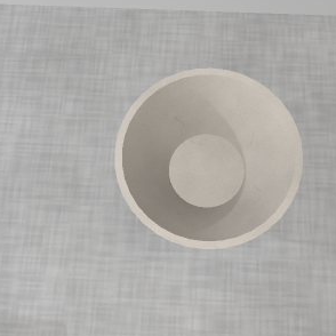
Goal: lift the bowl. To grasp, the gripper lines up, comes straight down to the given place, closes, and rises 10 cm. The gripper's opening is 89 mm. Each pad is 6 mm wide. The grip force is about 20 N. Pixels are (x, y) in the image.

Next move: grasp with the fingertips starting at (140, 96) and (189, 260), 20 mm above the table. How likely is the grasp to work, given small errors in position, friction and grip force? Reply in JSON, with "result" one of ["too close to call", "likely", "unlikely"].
{"result": "too close to call"}
